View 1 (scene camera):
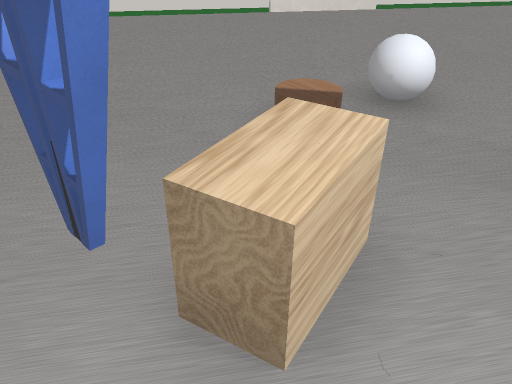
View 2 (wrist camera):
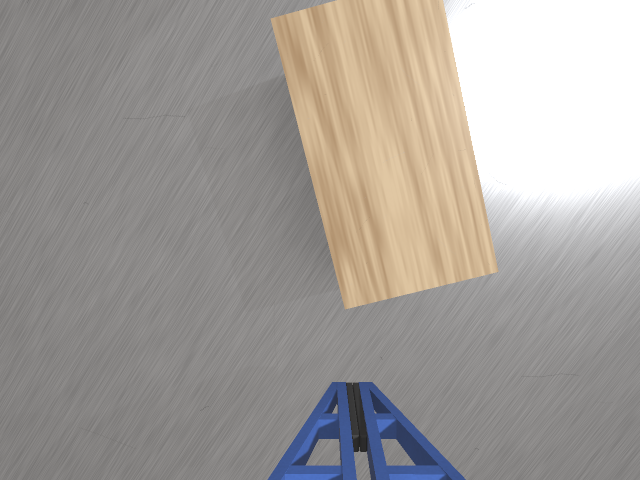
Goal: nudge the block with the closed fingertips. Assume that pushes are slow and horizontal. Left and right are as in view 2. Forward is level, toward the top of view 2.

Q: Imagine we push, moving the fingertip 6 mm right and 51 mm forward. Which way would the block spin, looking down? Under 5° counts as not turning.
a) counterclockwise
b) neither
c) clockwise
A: b

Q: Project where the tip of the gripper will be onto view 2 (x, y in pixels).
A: (370, 253)

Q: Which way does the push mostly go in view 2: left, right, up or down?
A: up
